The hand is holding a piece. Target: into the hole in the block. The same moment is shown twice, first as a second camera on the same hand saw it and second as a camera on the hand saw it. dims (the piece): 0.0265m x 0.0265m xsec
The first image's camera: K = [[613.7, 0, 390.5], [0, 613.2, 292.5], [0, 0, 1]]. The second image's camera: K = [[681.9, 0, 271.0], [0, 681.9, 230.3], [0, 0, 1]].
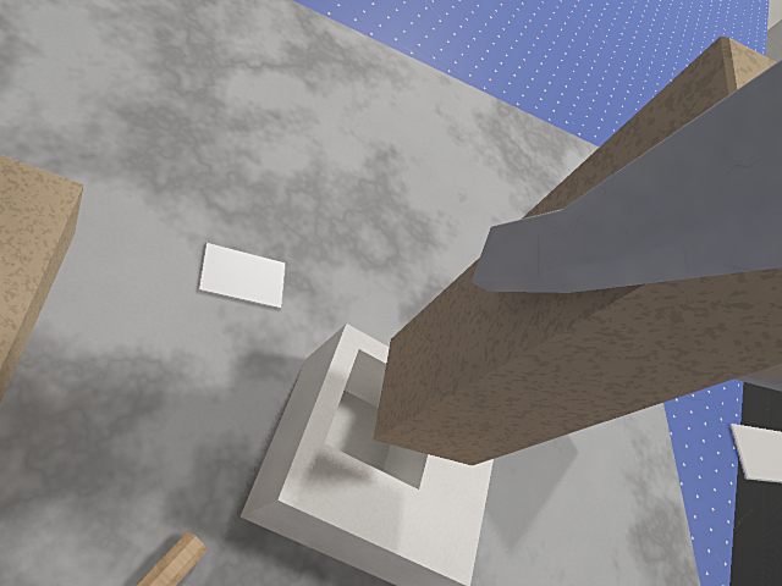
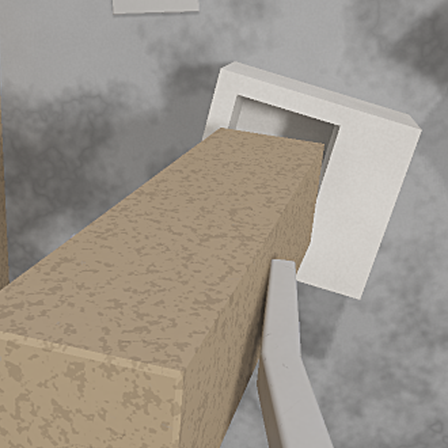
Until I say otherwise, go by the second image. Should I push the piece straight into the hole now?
No. Tilt the piece's back end 7.9 degrees right and 3.2 degrees up in the image, pivoting on its leading end. Twist it 9.5 degrees clockwise, as seen from its back end. Shift the piece 1.8 mm up in the image. Then push it straight in.
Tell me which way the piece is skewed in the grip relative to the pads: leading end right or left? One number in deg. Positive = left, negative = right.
-10.2
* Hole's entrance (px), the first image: [388, 417]
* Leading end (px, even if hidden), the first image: [429, 401]
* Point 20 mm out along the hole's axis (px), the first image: [425, 397]
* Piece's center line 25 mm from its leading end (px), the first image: [476, 373]
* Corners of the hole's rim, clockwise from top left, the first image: [358, 348], [443, 394], [419, 490], [324, 443]
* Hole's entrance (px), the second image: [273, 160]
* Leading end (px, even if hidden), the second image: [266, 185]
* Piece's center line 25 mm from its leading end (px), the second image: [242, 217]
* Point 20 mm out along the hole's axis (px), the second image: [267, 176]
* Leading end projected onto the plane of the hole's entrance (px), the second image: [273, 167]
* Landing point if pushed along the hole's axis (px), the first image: [387, 423]
